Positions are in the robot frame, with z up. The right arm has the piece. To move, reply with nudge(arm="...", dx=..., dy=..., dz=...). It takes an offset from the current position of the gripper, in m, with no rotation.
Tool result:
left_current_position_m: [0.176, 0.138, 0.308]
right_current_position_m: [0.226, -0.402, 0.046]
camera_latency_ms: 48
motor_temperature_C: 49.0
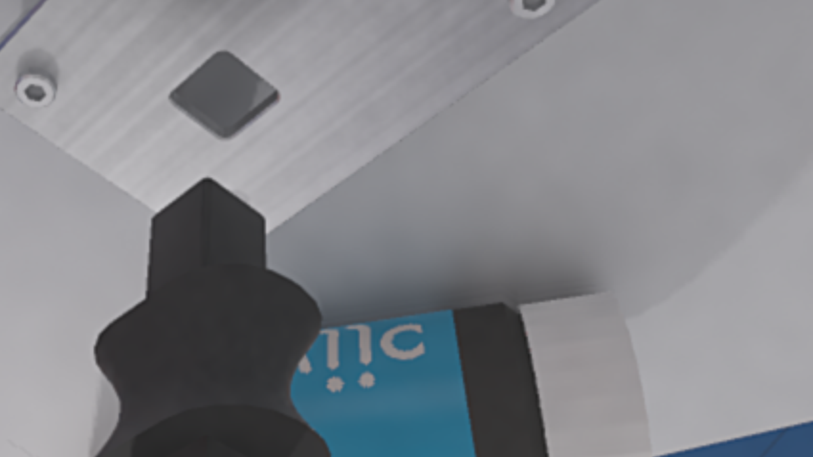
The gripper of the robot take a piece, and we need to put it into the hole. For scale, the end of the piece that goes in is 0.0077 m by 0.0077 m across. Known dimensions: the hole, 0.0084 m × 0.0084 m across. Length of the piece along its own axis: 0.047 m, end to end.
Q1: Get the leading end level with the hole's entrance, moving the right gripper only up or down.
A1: nudge(arm="right", dx=0.000, dy=0.000, dz=-0.019)
